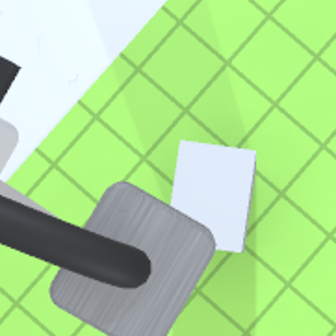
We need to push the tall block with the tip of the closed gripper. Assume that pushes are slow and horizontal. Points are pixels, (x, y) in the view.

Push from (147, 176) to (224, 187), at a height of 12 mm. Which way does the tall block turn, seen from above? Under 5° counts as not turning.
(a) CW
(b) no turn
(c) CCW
a
